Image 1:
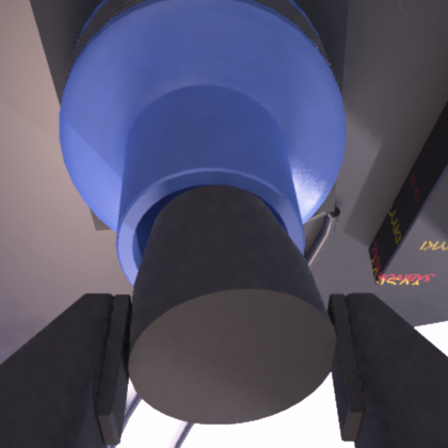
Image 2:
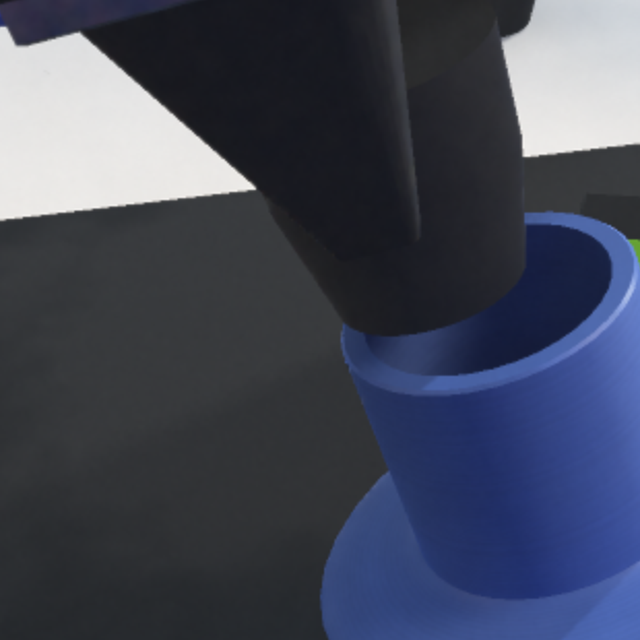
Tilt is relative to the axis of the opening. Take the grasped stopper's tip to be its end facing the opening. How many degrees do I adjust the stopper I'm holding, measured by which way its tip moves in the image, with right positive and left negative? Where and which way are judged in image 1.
4°

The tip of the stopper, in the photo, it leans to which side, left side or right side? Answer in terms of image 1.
left

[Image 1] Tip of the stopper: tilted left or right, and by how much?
Left by 4°

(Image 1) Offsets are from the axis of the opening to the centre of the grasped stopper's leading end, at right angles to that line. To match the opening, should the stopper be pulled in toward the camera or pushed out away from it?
Pushed out
